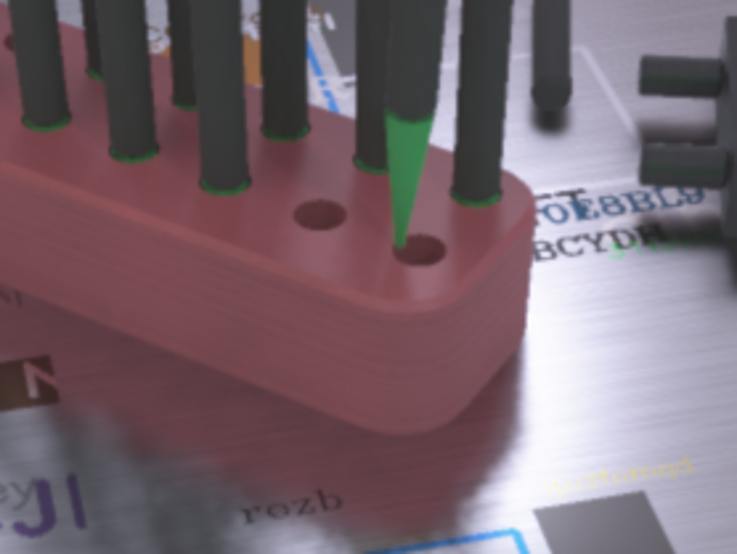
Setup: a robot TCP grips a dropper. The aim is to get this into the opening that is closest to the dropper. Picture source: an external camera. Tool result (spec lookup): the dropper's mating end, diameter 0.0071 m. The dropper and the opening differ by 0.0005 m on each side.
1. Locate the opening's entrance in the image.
(419, 250)
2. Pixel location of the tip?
(399, 244)
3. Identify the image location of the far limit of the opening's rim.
(419, 233)
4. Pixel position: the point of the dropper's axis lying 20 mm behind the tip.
(409, 126)
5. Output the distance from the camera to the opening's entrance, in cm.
29.3 cm
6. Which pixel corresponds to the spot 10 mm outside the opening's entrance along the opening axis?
(421, 191)
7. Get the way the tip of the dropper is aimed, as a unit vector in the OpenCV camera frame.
[-0.03, 0.67, 0.74]
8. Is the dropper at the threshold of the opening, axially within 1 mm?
yes
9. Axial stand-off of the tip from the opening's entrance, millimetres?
0.2 mm
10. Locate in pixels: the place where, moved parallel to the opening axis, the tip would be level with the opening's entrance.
(399, 245)
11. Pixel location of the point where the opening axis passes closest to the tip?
(419, 249)
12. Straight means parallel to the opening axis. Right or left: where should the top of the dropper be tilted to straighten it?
left
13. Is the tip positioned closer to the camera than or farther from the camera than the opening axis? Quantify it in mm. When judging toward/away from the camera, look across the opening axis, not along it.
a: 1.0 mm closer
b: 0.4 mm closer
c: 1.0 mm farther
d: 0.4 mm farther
c
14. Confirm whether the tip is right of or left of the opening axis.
left
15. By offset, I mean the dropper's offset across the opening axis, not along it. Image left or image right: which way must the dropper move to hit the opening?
Image right
